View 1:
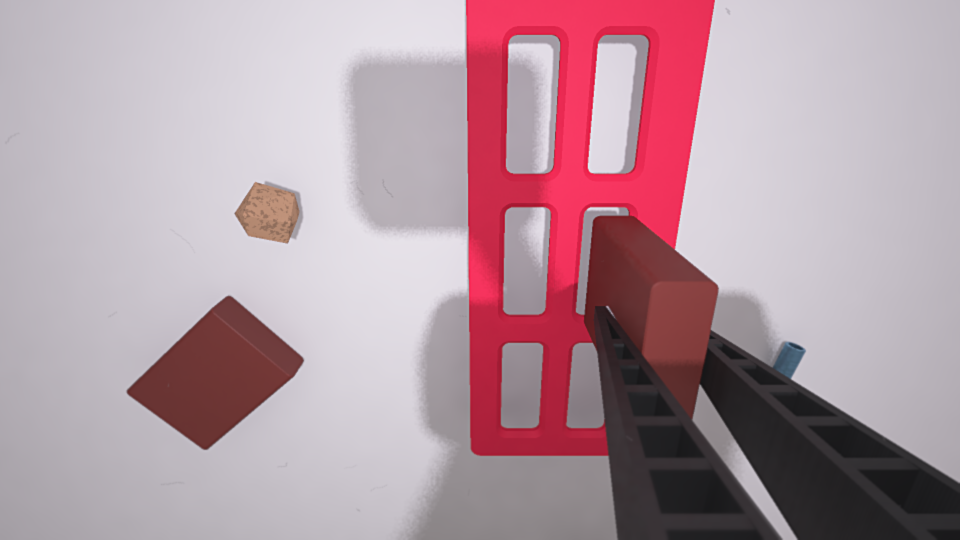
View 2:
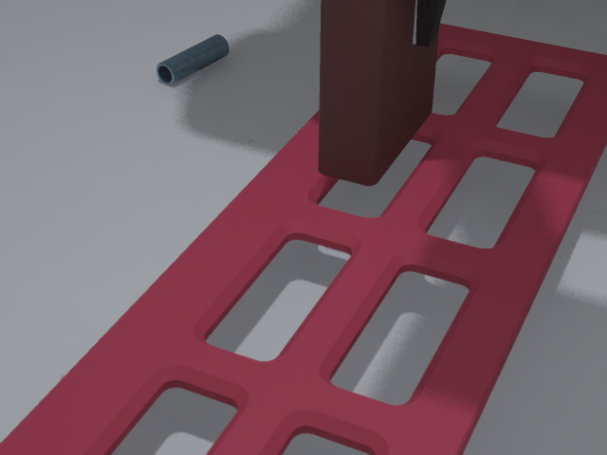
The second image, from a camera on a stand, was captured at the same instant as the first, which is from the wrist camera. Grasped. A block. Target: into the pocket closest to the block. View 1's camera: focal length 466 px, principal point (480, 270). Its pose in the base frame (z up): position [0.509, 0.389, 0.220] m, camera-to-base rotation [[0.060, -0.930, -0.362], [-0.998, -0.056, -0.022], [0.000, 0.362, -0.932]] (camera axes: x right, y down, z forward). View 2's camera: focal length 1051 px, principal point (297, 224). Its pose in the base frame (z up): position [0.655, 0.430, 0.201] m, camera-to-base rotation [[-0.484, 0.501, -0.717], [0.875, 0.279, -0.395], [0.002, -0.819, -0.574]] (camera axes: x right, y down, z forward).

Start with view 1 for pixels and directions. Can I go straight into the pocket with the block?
Yes. It's lined up and straight, so guide it straight in.
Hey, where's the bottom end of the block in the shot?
(609, 273)
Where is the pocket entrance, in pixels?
(603, 266)
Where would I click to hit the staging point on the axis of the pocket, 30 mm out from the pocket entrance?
(628, 302)
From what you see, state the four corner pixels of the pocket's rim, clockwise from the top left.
(585, 208), (632, 208), (619, 319), (576, 319)
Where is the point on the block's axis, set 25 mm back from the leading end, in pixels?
(631, 304)
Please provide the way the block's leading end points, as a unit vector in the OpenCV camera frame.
[0.00, -0.36, 0.93]
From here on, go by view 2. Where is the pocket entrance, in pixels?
(377, 163)
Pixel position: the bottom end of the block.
(377, 140)
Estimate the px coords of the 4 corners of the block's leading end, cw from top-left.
(380, 98), (434, 110), (374, 188), (314, 173)
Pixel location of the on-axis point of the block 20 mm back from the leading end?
(381, 65)
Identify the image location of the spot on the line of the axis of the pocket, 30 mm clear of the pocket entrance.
(383, 51)
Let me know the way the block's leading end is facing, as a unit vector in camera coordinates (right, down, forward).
[0.00, 0.82, 0.57]
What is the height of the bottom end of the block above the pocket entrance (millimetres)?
6.5
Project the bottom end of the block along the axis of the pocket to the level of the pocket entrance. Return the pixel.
(376, 163)
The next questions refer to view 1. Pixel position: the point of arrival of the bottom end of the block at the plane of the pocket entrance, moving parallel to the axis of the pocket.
(604, 266)
